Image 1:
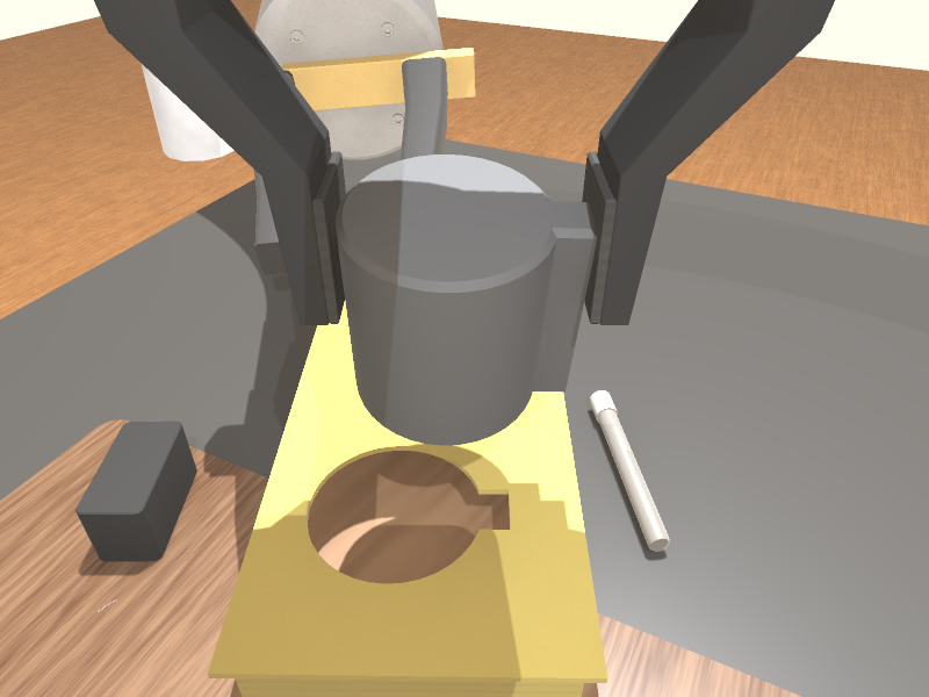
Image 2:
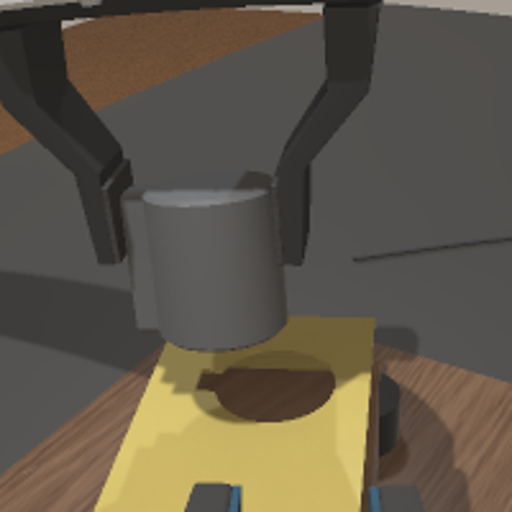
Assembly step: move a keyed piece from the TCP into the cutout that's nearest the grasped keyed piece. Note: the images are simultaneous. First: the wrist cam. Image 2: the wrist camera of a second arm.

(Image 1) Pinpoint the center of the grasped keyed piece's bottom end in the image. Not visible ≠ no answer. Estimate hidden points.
[445, 375]
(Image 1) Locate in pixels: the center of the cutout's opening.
[395, 508]
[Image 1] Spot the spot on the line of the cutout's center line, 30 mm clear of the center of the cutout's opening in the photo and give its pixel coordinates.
[386, 409]
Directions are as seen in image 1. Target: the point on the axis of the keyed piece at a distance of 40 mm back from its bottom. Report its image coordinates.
[447, 225]
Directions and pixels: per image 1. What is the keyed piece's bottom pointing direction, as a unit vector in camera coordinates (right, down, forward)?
[-0.03, 0.68, 0.73]
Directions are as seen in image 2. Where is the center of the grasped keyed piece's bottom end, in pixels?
[223, 326]
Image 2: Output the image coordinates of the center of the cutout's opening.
[275, 382]
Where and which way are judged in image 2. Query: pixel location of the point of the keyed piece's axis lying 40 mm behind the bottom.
[210, 194]
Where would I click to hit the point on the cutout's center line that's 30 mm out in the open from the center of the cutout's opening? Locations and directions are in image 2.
[268, 305]
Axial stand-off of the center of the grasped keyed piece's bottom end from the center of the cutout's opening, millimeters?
30 mm
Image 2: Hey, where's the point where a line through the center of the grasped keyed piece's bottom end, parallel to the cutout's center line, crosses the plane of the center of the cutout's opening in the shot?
[234, 403]
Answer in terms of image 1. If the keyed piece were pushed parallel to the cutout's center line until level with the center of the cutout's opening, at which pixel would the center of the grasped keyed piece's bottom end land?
[447, 471]
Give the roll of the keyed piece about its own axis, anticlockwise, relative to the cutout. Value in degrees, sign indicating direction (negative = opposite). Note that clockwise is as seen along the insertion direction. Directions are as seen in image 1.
1
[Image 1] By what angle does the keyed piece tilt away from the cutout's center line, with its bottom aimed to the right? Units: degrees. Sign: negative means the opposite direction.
-1
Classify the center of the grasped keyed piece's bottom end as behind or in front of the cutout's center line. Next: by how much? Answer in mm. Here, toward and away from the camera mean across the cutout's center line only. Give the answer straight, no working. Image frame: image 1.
behind, 10 mm
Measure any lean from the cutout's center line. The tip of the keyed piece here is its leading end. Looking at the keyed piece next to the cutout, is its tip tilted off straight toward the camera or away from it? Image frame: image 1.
Its tip is tilted off away from the camera.
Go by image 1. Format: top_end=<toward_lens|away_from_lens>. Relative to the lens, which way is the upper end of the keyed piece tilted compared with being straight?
top_end=toward_lens
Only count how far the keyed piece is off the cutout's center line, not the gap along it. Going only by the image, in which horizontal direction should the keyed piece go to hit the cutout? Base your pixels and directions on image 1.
Leftward
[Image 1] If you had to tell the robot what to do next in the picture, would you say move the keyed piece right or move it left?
I'd say move it left.
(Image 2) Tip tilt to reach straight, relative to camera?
11° away from the camera.
